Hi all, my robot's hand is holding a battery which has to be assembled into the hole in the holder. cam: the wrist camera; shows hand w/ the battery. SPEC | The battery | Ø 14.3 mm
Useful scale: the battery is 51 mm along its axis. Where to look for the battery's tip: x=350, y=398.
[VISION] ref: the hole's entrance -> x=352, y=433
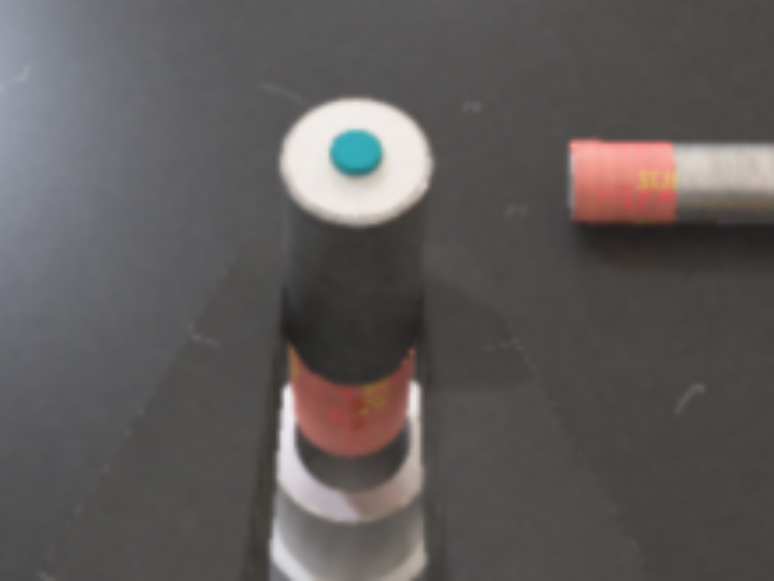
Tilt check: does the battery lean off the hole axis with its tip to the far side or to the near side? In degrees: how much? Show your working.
Tip at x=350, y=398
50 mm back along its center line: x=356, y=156
If it were straight, that would be at x=355, y=144
The difference has a component of 12.3 px to the near side
At about 8.6 px/mm, that's 12.3 / 8.6 = 1.4 mm
Its rear end leans asin(1.4 / 50) = 2° that way, so its tip points to the far side
Answer: 2° to the far side
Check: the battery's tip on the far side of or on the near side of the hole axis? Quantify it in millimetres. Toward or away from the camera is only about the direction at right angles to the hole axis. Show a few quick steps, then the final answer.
Tip at x=350, y=398, hole at x=352, y=433
Gap along the axis ≈ 6.5 mm
Pushed straight in, it lands at x=350, y=423
Its miss has a component of 9.6 px to the far side
Scale that way ≈ 7.81 px/mm
Offset = 9.6 / 7.81 = 1.2 mm
Answer: 1.2 mm to the far side
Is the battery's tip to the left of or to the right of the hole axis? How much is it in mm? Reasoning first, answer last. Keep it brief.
Tip at x=350, y=398, hole at x=352, y=433
Gap along the axis ≈ 6.5 mm
Pushed straight in, it lands at x=350, y=423
Its miss has a component of 2.6 px left
Scale that way ≈ 8.05 px/mm
Offset = 2.6 / 8.05 = 0.3 mm
Answer: 0.3 mm left
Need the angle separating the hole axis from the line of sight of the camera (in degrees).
25
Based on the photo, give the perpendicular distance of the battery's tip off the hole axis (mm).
1.3
